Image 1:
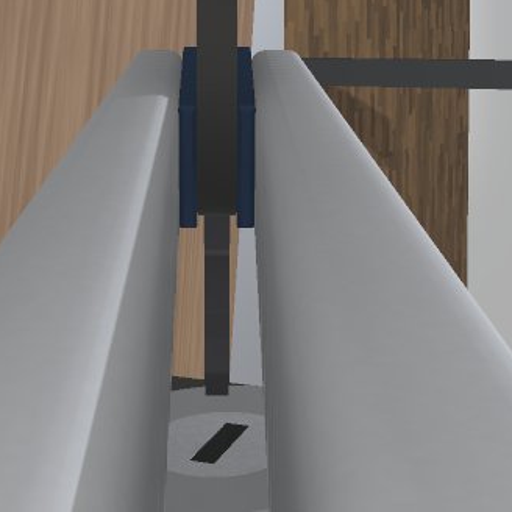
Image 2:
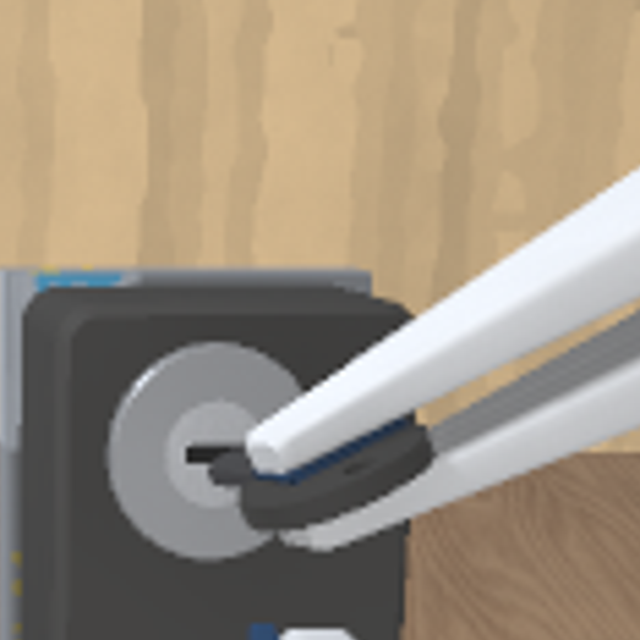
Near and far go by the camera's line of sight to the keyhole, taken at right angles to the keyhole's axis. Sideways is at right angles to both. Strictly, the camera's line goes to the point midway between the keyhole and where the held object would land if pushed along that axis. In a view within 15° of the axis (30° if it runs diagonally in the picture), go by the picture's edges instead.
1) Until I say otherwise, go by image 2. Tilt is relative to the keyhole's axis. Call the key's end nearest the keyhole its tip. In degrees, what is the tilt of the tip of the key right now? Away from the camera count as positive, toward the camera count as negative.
-3°
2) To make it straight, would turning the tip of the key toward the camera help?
No
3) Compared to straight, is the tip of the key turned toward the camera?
Yes
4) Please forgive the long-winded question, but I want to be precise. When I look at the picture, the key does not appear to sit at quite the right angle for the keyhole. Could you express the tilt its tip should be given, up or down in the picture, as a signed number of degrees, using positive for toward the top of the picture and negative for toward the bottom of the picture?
+9°
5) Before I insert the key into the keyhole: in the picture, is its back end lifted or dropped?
Lifted
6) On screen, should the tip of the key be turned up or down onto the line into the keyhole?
up
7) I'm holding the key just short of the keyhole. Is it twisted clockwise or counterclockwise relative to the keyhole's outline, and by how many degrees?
Counterclockwise, 23 degrees.
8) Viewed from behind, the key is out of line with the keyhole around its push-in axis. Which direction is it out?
Counterclockwise
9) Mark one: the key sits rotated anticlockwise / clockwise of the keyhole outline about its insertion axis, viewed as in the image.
anticlockwise
